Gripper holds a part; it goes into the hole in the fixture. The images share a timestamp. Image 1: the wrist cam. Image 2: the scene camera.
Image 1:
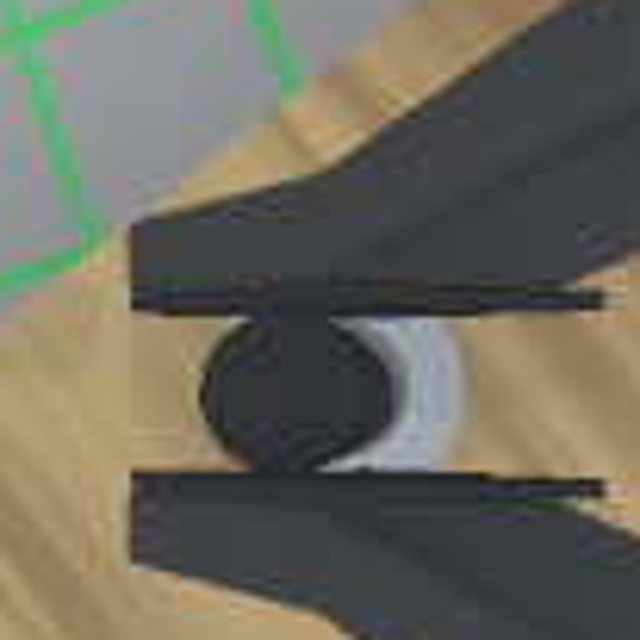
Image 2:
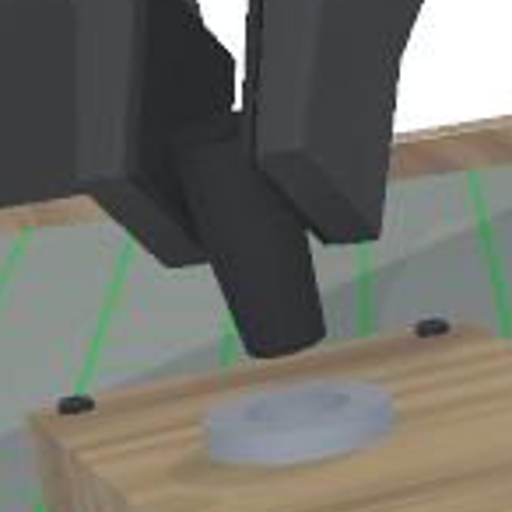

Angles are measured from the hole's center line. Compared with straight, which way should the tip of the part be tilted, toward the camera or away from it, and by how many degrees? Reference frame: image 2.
Toward the camera, 6.9°

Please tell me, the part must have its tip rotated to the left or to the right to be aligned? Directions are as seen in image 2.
To the left.
